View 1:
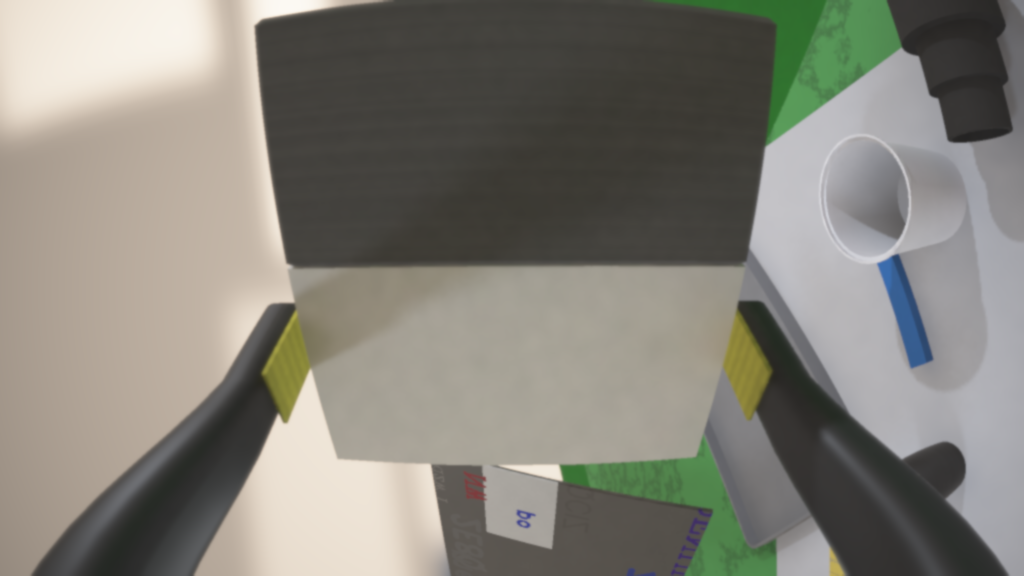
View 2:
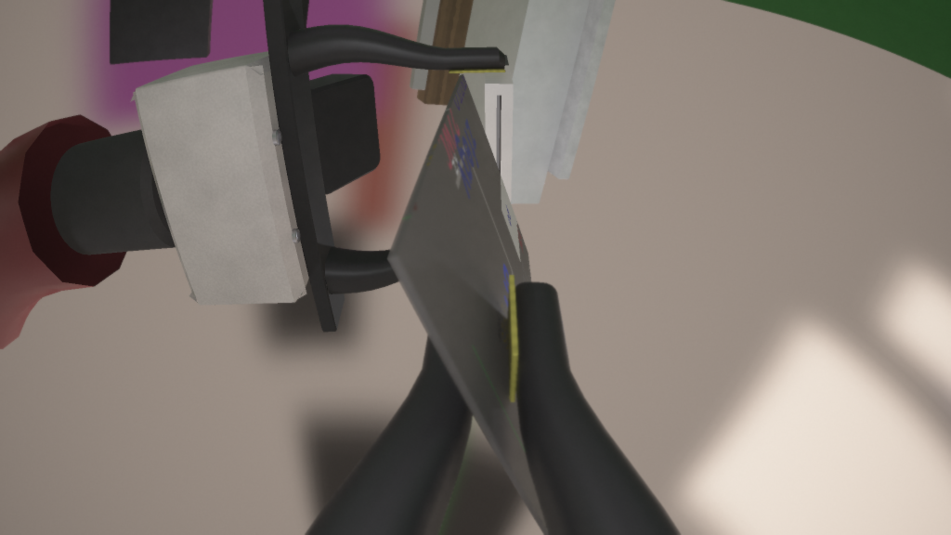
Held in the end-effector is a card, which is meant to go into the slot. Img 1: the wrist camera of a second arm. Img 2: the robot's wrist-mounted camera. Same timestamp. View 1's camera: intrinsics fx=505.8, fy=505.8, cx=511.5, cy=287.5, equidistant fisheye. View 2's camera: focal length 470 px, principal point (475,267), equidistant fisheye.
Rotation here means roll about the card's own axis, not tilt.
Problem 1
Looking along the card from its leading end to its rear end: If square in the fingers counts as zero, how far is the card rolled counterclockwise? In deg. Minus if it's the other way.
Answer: -19.1
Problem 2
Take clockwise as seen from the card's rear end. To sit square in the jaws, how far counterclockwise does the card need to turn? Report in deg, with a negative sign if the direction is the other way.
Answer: -19.1
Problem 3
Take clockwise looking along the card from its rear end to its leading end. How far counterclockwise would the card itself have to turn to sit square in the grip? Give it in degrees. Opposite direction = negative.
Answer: -19.1
